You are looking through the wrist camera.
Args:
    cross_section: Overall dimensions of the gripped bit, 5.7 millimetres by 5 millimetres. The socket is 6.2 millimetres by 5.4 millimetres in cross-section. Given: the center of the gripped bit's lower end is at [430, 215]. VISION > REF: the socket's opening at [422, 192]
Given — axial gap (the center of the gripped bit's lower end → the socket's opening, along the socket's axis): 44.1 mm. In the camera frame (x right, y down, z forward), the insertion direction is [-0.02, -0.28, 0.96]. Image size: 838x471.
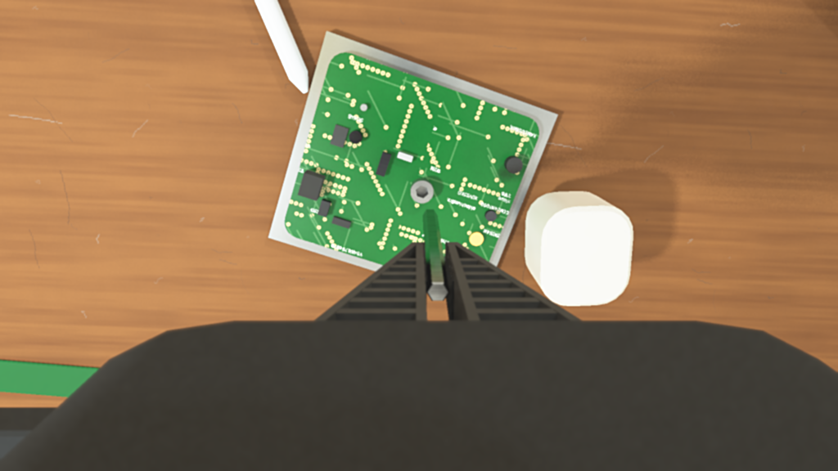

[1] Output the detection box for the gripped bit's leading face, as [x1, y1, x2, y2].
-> [423, 209, 437, 221]
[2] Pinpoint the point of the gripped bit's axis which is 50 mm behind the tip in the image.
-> [434, 256]
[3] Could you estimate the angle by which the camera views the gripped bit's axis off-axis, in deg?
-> 14.2 degrees
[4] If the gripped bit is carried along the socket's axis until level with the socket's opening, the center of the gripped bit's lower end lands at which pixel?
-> [425, 192]
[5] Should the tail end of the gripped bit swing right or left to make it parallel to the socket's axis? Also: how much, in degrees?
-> Right, 1.3 degrees
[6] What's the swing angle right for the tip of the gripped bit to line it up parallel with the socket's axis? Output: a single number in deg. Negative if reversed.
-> -1.3
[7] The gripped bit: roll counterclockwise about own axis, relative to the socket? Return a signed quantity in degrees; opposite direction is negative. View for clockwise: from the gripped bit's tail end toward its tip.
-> +19.0
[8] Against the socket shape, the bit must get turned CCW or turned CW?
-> CW
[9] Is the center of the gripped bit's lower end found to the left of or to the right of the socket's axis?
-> Right
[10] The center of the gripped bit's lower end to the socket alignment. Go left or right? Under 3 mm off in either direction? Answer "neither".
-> neither
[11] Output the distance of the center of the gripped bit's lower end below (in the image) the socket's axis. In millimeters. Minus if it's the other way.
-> +0.4
